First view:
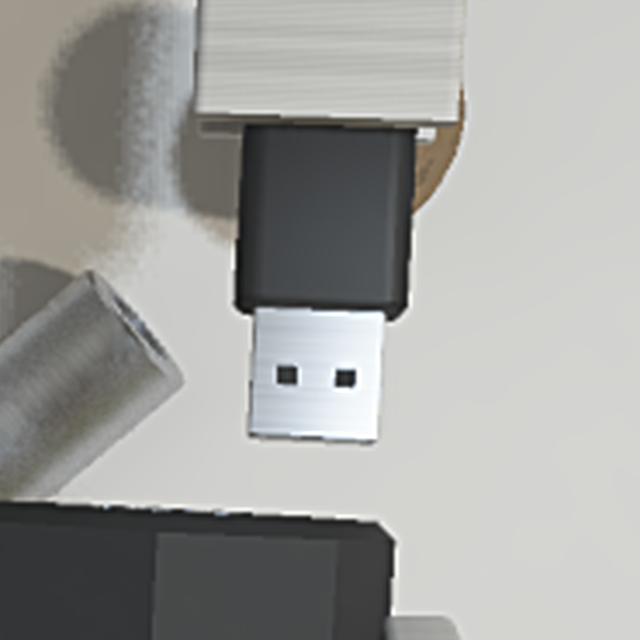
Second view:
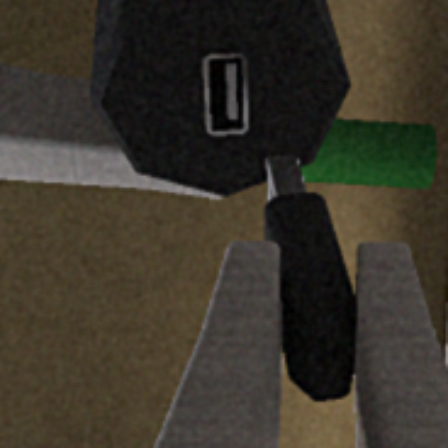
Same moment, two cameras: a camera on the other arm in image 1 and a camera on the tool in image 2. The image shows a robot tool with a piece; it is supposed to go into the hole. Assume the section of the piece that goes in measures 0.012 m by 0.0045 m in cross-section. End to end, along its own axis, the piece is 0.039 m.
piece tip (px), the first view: (311, 441)
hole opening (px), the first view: (169, 509)
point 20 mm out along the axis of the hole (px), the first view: (181, 283)
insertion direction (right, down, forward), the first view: [-0.05, 1.00, 0.04]
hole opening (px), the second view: (226, 95)
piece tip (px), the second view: (282, 187)
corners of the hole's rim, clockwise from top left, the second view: (207, 58), (242, 57), (244, 129), (210, 131)
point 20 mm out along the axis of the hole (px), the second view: (235, 171)
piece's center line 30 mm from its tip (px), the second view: (317, 321)
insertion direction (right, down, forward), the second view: [-0.12, -0.59, 0.80]
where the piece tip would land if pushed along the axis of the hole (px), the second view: (277, 161)
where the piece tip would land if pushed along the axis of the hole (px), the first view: (307, 516)
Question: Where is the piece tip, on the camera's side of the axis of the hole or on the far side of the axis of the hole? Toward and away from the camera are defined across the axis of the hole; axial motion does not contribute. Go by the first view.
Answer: far side
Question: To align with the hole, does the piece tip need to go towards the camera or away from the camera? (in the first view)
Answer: towards
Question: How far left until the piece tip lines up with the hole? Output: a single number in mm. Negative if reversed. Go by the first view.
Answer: 12.5
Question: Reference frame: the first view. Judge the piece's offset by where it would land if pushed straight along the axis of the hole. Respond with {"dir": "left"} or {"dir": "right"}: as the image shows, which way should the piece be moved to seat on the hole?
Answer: {"dir": "left"}
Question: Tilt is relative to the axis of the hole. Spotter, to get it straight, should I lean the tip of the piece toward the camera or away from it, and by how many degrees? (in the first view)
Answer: Away from the camera, 3°
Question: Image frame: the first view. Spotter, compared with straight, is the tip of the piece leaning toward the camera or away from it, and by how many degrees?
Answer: Toward the camera, 3°
